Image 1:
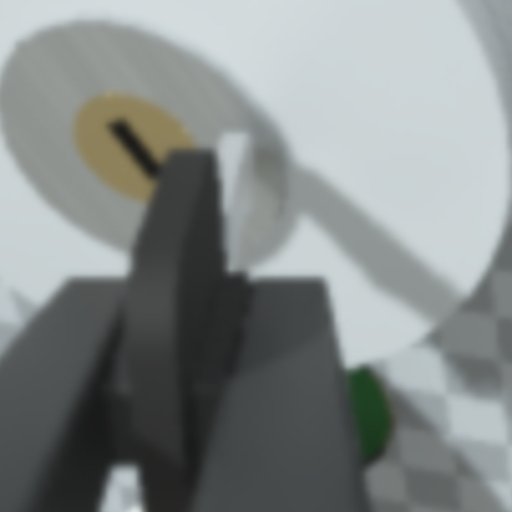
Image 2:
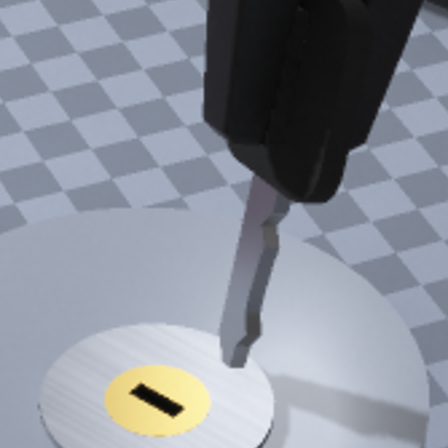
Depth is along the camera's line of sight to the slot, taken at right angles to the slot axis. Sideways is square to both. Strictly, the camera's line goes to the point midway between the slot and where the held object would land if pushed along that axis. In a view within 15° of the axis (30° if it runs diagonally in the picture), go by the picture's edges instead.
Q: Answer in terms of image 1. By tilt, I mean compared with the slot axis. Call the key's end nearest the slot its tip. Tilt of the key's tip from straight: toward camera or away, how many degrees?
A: Away, 23.1°
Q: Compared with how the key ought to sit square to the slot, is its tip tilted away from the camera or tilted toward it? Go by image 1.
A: Away from the camera
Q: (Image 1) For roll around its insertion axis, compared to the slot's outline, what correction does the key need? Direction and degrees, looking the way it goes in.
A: Counterclockwise 29.7°
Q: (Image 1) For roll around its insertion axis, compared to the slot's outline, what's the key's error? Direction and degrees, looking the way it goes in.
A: Clockwise 29.7°
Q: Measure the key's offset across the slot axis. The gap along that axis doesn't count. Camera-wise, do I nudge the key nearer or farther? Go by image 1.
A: farther
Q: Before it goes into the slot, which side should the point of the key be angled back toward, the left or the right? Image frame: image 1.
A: It should be angled back toward the right.
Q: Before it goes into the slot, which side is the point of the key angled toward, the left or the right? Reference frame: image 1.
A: It's angled toward the left.
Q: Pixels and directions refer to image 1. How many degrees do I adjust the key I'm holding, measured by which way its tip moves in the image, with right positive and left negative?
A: 5.8°
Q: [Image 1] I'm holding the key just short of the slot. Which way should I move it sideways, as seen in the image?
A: Left.
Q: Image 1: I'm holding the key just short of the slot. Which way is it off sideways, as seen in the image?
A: Right.
